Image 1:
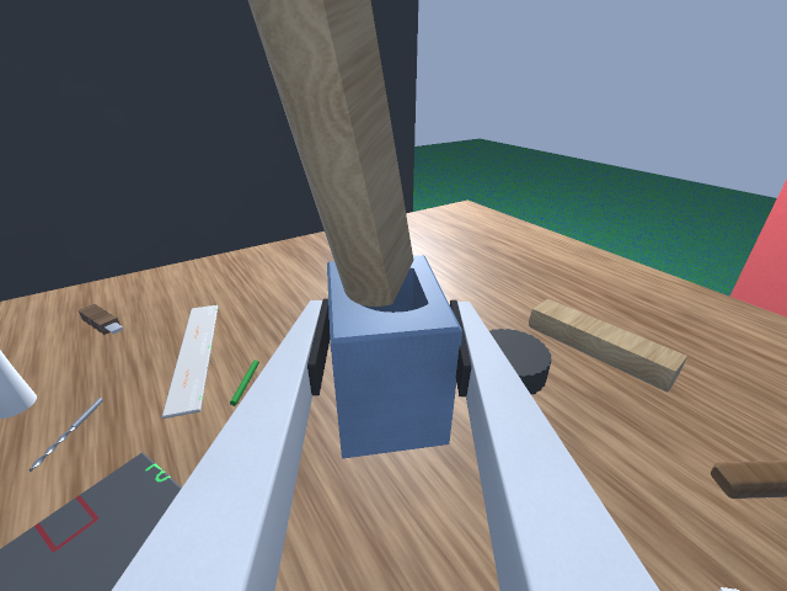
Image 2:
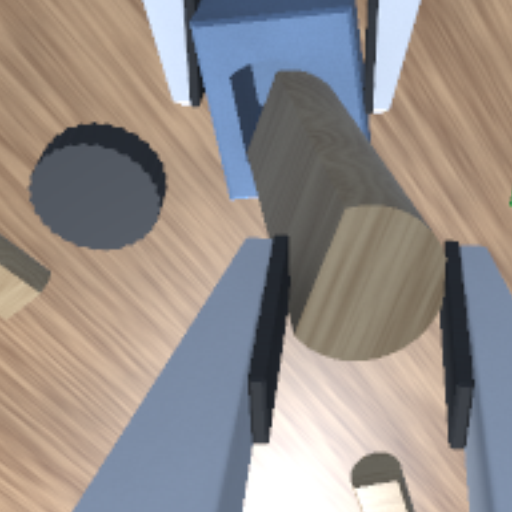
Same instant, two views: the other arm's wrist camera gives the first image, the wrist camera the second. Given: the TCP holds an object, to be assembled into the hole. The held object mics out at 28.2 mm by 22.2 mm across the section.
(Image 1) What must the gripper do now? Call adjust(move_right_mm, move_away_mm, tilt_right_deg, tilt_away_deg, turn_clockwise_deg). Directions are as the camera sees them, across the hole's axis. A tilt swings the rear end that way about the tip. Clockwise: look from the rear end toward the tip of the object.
adjust(3.9, 0.1, 10, 10, -29)
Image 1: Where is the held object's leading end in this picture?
(382, 278)
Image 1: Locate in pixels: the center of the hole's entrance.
(393, 287)
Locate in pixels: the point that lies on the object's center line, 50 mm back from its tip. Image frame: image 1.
(349, 139)
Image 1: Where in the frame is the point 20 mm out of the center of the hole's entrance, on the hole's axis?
(393, 235)
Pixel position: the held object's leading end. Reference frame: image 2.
(290, 122)
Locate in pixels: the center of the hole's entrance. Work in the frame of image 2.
(276, 117)
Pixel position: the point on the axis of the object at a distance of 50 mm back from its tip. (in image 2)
(319, 185)
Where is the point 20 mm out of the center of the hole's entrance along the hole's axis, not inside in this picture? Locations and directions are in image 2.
(271, 151)
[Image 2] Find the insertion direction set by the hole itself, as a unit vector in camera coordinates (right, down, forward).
[-0.07, -0.54, 0.84]
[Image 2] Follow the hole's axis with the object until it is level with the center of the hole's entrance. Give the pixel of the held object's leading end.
(291, 117)
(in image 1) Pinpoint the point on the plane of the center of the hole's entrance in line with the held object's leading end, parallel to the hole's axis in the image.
(382, 287)
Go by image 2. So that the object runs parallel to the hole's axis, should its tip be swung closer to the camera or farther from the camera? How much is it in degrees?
closer, 11°
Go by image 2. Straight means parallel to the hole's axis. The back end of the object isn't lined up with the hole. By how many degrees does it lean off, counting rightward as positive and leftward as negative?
+8°
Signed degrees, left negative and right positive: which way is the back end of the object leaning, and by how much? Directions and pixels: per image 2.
+8°
